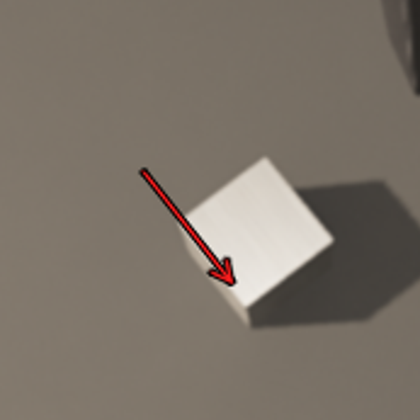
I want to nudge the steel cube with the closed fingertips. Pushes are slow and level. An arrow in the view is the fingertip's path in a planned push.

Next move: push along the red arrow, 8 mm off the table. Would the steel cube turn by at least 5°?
Yes
